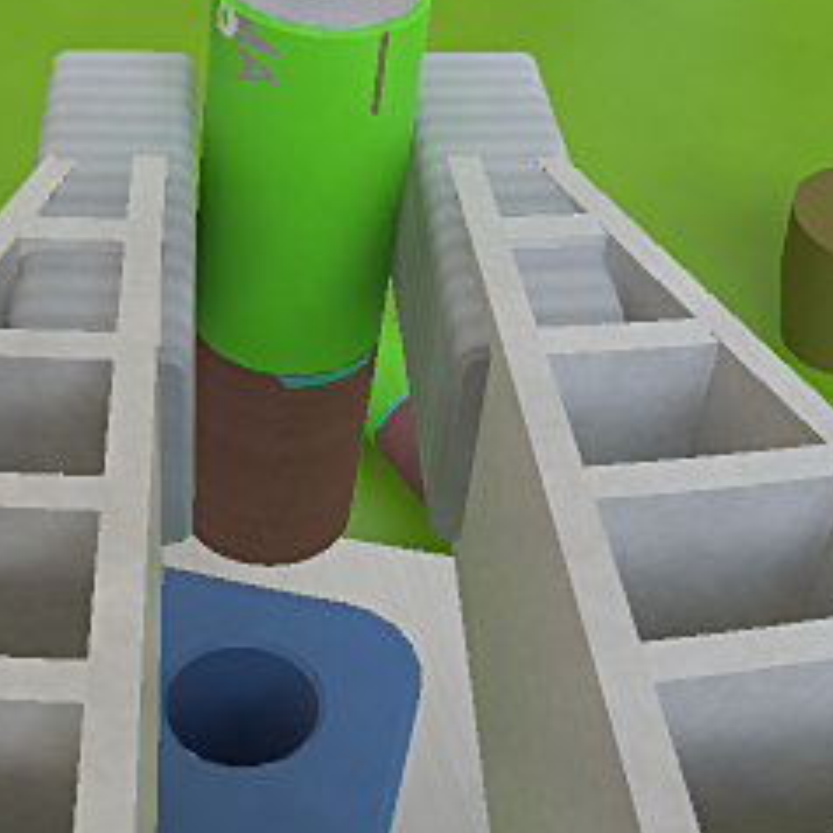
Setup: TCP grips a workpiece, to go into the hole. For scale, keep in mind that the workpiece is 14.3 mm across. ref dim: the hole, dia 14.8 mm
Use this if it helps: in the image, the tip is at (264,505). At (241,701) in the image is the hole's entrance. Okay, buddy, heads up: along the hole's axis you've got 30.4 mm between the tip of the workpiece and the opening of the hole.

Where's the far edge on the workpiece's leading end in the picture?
(267,446)
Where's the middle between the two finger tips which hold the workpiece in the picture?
(292,145)
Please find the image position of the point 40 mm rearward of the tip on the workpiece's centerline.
(309,107)
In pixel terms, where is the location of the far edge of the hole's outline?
(246,642)
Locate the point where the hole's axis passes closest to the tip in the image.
(255,502)
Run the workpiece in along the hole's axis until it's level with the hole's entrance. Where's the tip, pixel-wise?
(249,703)
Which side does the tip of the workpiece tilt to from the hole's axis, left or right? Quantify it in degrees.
left, 1.8 deg
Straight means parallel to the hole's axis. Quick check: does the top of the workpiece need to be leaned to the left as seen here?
Yes.
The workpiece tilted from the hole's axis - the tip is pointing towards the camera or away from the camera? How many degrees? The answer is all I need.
towards, 0.9 deg
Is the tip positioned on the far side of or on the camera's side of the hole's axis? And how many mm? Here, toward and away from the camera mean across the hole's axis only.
0 mm
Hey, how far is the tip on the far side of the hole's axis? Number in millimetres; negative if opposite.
0
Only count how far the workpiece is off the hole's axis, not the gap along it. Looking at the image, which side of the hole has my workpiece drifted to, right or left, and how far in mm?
Right, 1 mm
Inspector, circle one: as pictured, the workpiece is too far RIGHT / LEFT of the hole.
Right
